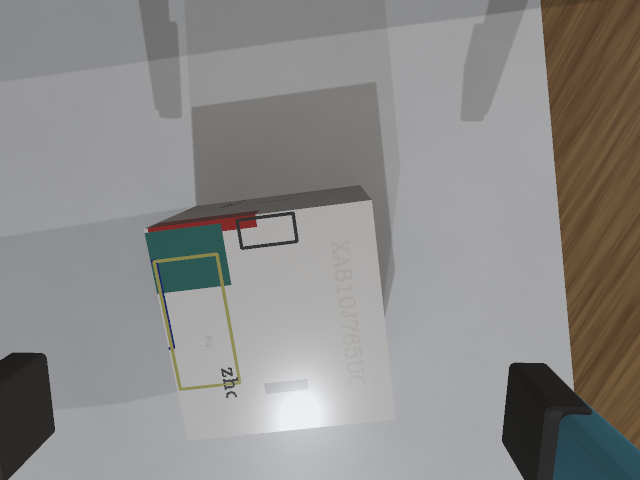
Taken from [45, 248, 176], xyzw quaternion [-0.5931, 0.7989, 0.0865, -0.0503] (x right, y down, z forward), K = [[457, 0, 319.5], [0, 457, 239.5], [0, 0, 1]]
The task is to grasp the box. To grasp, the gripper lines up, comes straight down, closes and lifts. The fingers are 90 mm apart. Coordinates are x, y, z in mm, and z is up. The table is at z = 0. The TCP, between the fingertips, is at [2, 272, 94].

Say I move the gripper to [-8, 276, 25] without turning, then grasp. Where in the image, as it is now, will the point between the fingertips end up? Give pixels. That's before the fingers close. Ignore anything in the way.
[298, 320]

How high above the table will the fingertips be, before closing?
25 mm

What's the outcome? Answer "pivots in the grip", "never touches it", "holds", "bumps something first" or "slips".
holds

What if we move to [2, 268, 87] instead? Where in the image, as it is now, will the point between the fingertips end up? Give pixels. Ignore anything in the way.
[296, 376]

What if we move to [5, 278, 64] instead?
[264, 331]

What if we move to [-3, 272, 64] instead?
[294, 352]
